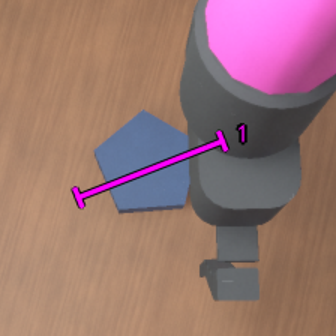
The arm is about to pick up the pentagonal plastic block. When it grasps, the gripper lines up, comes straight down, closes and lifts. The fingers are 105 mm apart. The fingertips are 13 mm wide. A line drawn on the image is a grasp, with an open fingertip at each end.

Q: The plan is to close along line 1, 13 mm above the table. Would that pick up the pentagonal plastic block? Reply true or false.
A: true
